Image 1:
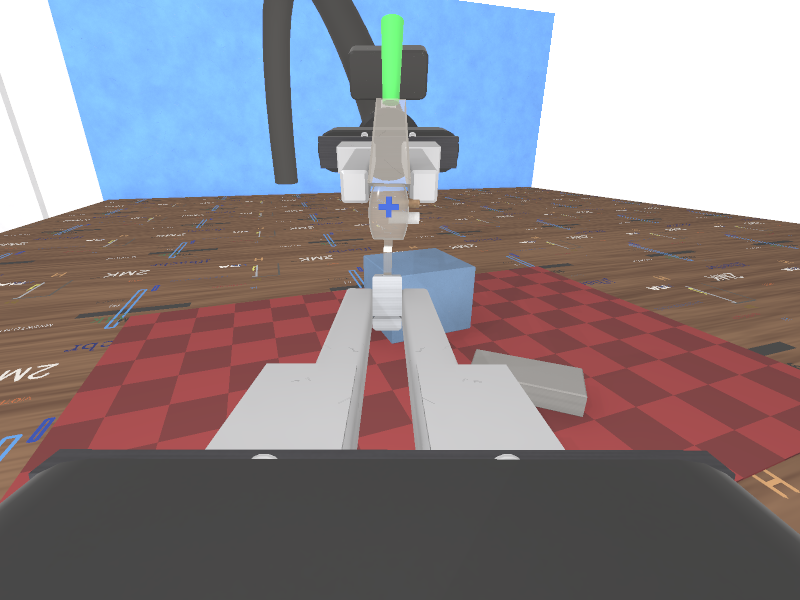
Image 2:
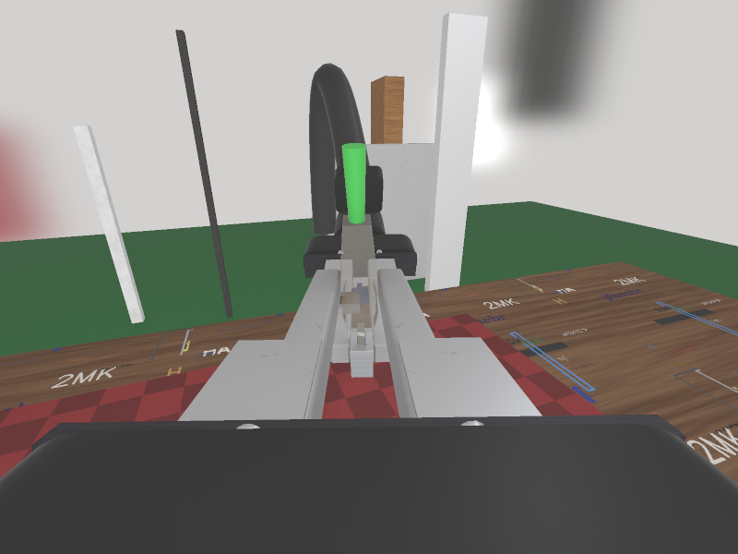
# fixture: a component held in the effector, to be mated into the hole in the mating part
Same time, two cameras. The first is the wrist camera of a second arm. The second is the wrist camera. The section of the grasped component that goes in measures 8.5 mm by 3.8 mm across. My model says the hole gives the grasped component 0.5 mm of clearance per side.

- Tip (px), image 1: [387, 273]
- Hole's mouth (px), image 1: [387, 275]
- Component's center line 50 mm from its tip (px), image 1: [389, 161]
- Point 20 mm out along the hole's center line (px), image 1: [387, 231]
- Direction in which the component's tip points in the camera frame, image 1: [-0.02, 0.98, 0.21]
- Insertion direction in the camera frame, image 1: [-0.01, 0.99, 0.12]
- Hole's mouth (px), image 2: [361, 339]
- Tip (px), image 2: [361, 345]
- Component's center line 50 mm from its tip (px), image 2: [358, 267]
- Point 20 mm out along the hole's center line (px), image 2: [360, 313]
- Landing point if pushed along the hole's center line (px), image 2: [361, 346]
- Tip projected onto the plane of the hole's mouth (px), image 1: [387, 274]
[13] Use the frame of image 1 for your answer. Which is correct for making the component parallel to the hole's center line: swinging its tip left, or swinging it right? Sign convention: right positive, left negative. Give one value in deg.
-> 1
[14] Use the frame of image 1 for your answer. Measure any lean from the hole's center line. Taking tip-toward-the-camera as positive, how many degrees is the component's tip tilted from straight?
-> -5 degrees
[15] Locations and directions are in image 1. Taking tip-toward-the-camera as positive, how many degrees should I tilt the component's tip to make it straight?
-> 5 degrees
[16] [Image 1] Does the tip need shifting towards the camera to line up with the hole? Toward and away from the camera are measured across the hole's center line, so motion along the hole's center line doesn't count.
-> Yes
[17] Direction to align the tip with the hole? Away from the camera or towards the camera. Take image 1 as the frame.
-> Towards
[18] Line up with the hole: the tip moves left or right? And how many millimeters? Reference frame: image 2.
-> 0 mm
